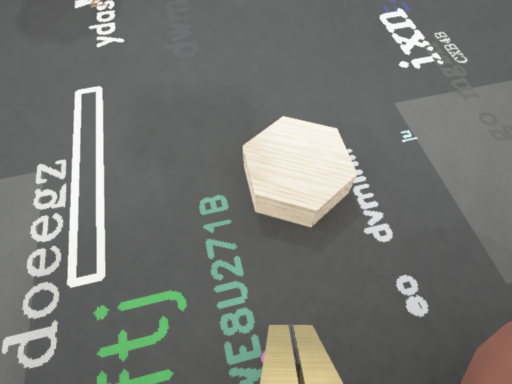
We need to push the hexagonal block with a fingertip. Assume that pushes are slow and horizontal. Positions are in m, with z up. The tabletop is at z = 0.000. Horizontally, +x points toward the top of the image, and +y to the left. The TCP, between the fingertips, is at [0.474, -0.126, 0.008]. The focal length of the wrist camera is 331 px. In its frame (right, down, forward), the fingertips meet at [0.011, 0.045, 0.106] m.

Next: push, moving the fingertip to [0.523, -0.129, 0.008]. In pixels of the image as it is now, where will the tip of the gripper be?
[290, 198]

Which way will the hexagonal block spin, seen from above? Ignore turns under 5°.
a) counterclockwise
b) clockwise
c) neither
c
